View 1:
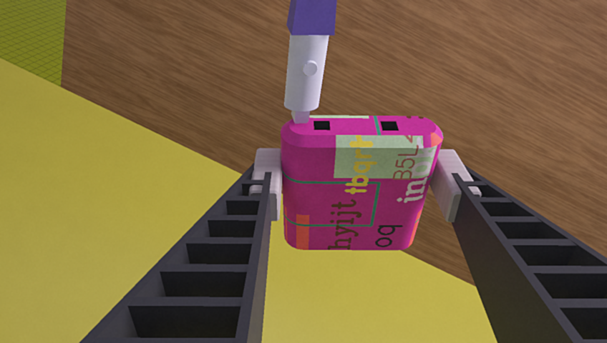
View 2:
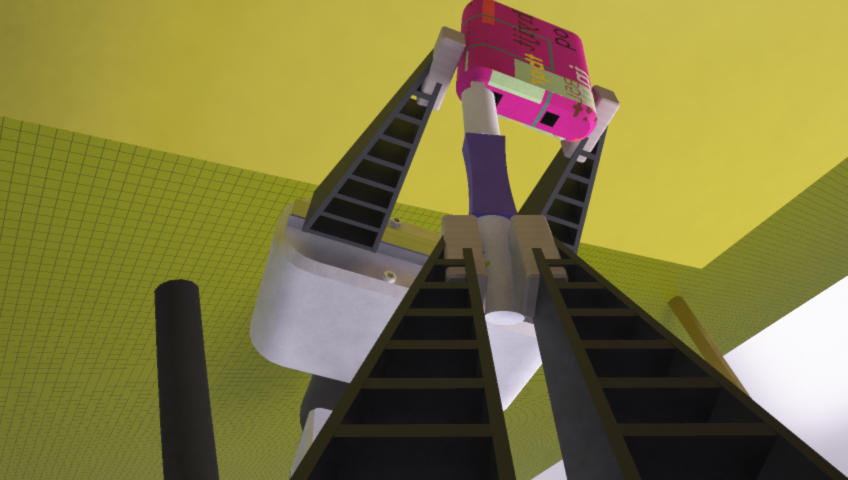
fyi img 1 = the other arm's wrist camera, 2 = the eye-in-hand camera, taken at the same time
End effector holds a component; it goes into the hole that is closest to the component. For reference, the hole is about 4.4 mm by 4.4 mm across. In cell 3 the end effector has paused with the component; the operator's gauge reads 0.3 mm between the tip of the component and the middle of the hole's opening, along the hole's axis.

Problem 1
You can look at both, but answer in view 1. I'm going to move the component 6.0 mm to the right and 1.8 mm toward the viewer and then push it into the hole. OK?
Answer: Not yet. Tilt the component's rear end 5° to the left, pivoting on its tip. Turn it 13° clockwise, as seen from its rear end. Then make that move, and push it straight in.
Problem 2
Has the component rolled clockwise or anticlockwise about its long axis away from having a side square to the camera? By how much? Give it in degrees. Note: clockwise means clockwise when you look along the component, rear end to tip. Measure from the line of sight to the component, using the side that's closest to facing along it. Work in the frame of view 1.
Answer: Hard to tell from this view: somewhere between 4° anticlockwise and 32° anticlockwise. A closer look or another angle would help.
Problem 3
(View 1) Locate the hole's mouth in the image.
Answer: (321, 125)
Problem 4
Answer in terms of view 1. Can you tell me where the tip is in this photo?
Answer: (299, 120)
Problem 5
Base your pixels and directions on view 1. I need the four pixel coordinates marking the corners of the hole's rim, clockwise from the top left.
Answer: (313, 120), (329, 120), (330, 130), (313, 130)
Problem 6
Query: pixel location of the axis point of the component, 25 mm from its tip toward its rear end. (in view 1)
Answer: (310, 30)
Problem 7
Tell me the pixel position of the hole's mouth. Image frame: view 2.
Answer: (493, 98)
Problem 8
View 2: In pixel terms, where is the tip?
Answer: (476, 86)
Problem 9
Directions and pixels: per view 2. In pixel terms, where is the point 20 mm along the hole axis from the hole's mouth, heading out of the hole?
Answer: (492, 141)
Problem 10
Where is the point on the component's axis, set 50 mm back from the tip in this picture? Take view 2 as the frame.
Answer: (491, 214)
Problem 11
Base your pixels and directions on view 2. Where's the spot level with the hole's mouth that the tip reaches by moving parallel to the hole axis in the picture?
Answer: (476, 85)
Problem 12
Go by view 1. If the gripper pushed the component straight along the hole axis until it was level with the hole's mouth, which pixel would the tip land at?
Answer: (299, 121)
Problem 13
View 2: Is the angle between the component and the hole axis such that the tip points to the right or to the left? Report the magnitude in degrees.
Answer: Left, 5°
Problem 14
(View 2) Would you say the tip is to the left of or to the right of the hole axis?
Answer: Left
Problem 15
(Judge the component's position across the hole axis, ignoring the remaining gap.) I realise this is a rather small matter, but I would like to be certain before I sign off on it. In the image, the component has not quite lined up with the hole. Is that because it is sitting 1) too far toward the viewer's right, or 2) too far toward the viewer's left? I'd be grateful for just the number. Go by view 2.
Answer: 2
